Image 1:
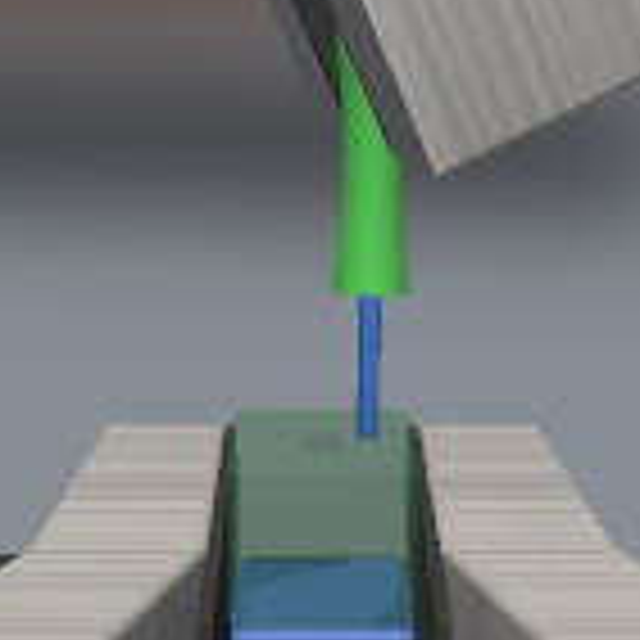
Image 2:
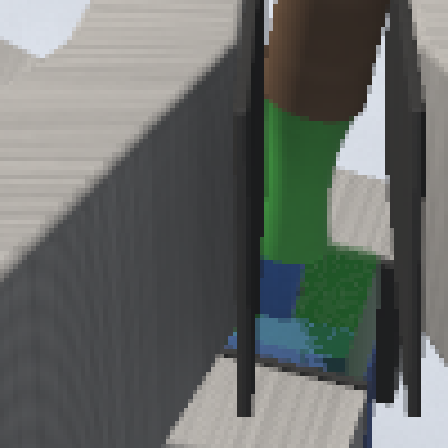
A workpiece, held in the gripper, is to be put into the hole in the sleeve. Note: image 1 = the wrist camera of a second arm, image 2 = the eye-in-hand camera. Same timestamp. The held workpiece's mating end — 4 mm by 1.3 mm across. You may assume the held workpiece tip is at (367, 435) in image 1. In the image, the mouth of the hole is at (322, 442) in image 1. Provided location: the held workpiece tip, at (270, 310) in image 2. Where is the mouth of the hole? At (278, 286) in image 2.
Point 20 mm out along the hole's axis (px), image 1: (322, 148)
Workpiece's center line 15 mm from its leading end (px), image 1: (372, 214)
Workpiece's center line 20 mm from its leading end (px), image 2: (301, 154)
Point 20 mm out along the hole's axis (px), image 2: (276, 118)
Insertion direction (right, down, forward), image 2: [0.01, 0.73, 0.68]
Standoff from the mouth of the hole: 0.4 mm
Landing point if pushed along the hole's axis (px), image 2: (270, 313)
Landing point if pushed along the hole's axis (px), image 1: (367, 441)

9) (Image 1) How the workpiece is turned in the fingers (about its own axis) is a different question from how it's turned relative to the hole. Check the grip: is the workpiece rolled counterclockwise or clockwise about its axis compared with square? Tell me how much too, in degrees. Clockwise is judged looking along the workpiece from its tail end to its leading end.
Clockwise, 14 deg

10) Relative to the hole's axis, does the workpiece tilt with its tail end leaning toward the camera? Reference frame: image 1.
No

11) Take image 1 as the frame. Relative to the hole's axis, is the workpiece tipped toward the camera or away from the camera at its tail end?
Away

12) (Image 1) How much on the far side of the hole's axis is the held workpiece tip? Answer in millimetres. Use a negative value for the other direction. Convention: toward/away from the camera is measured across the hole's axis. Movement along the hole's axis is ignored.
+0.2

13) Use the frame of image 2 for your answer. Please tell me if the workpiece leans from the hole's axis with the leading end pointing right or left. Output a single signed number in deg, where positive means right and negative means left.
-7

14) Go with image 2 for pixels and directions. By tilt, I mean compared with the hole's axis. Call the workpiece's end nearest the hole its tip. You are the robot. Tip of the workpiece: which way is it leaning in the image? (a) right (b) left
b
